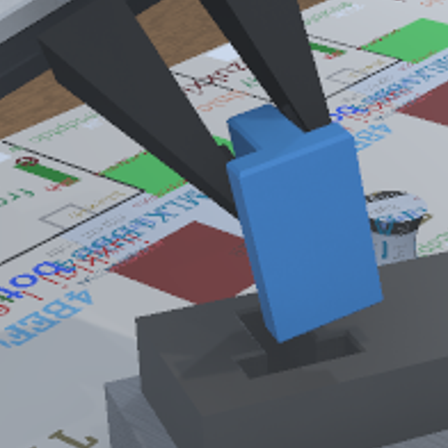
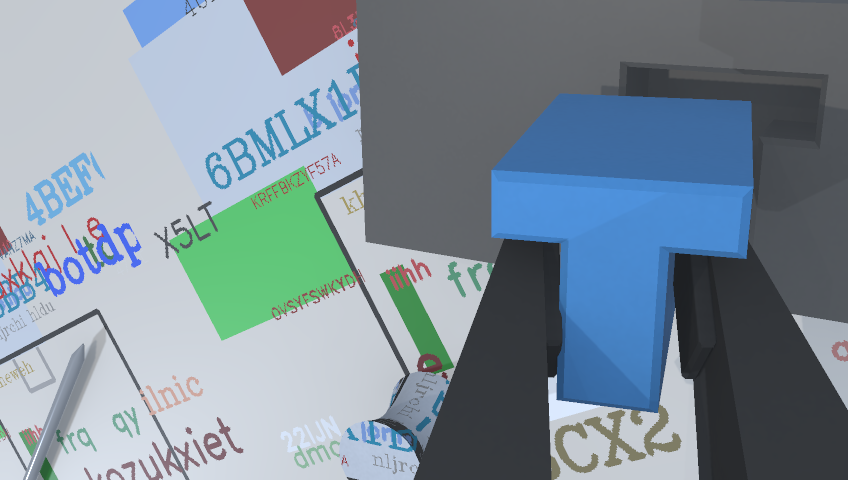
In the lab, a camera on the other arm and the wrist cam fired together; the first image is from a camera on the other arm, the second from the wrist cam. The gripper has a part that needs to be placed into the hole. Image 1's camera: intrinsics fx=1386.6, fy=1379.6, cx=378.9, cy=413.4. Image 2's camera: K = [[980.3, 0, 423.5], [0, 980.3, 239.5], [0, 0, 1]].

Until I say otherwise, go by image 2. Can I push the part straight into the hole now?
Not yet. Tilt the part's tail end 11° to the left, pivoting on its leading end. Shift the part 7 mm to the right and 2 mm toward the top of the picture. Then slide it straight in.
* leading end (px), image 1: [308, 298]
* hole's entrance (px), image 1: [283, 334]
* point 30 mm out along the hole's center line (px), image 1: [281, 212]
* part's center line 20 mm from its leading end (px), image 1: [291, 221]
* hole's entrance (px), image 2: [711, 166]
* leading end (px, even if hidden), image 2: [647, 185]
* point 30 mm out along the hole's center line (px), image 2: [651, 228]
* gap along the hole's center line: 7 mm
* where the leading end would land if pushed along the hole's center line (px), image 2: [661, 173]
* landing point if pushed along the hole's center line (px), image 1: [308, 324]
